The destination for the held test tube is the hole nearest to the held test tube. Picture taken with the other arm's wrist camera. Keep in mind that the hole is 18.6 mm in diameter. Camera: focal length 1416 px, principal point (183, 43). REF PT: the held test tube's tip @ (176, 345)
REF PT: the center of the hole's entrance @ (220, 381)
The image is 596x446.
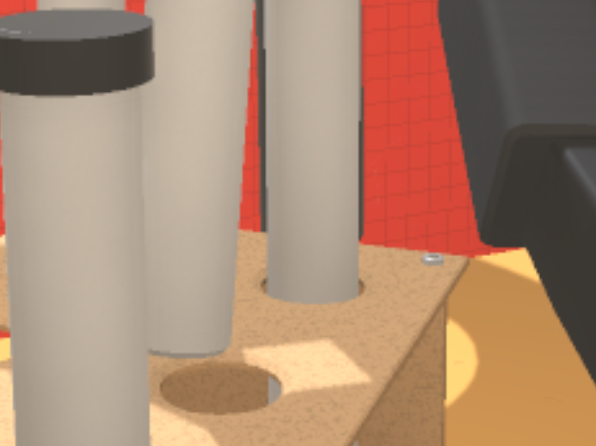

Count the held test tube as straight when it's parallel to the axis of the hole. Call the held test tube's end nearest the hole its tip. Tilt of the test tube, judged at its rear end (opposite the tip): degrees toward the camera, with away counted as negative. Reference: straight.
-9.2°

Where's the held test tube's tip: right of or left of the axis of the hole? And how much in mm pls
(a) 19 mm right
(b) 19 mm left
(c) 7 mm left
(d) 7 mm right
c

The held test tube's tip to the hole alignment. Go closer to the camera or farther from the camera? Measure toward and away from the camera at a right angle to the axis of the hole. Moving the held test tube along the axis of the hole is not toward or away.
closer

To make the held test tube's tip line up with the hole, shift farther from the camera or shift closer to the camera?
closer

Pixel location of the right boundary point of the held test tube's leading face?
(225, 349)

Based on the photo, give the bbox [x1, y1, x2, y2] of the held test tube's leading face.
[128, 333, 225, 358]

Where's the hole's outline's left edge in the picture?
(159, 382)

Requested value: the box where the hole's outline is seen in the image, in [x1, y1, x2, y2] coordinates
[159, 356, 282, 409]

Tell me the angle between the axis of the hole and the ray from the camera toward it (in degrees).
65.2

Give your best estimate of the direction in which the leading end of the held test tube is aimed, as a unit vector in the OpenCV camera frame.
[-0.07, 1.00, 0.04]

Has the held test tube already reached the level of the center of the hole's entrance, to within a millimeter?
no

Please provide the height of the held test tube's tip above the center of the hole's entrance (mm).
5

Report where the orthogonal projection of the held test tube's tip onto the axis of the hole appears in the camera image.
(220, 350)

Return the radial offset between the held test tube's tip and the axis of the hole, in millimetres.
7
